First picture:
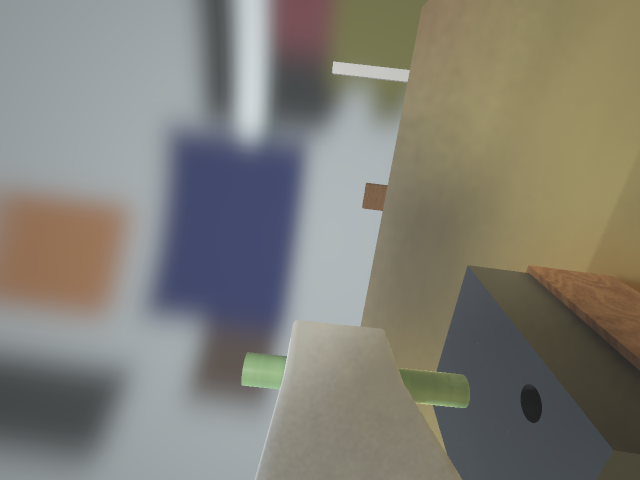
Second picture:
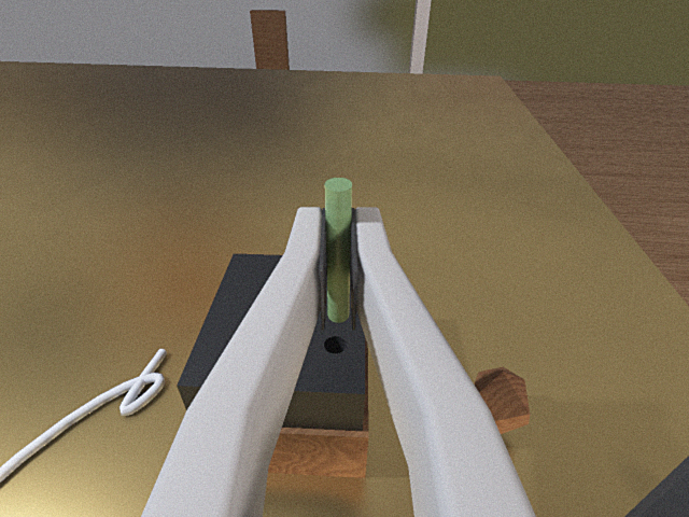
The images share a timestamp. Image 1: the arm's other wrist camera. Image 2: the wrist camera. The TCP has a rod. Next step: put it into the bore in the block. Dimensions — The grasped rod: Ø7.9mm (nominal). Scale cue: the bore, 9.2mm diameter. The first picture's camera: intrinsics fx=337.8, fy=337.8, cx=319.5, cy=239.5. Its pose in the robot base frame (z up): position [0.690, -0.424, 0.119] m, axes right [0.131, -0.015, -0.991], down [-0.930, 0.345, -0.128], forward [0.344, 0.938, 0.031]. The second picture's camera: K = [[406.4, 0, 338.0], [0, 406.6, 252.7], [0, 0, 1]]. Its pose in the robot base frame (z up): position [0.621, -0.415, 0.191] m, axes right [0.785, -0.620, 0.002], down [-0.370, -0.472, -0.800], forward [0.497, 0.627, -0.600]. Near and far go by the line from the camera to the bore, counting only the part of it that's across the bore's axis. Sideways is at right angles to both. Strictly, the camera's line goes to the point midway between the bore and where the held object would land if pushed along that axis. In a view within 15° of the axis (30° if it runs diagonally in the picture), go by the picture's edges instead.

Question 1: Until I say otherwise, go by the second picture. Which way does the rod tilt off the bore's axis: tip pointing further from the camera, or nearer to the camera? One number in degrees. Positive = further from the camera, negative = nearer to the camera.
+3
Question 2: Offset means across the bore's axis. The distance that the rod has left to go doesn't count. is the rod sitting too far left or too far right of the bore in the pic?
too far right
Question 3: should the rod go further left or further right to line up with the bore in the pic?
further left
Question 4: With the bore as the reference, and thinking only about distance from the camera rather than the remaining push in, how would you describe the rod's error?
Closer to the camera than the target
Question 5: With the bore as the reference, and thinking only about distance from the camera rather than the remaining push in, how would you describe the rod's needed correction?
Further from the camera
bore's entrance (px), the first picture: (530, 403)
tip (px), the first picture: (462, 391)
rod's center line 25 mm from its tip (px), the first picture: (366, 381)
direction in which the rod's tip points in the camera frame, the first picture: [0.99, 0.11, 0.02]
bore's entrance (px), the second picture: (335, 344)
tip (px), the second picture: (338, 314)
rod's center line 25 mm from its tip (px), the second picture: (338, 264)
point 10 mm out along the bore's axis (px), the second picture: (335, 327)
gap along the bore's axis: 18.0 mm
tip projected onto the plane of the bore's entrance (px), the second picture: (338, 346)
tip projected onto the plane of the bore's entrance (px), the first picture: (533, 401)
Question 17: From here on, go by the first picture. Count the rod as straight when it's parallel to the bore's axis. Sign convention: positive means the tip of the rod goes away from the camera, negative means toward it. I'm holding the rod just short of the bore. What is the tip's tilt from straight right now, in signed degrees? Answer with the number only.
2
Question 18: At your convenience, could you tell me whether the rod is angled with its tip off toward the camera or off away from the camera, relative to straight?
Away
